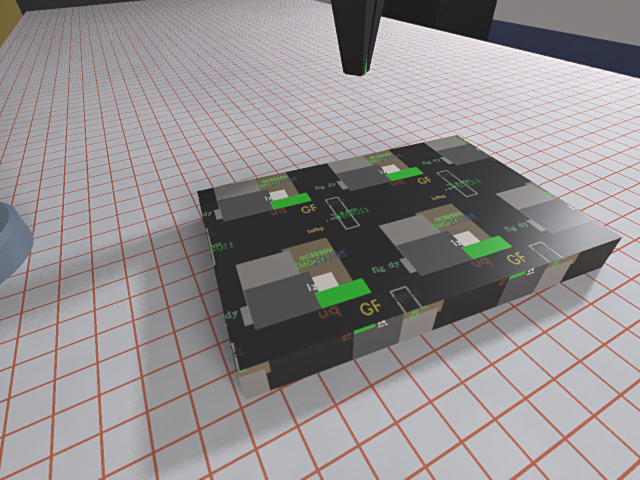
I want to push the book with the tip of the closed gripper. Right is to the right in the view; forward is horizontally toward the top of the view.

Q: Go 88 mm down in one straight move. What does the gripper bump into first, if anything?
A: The table
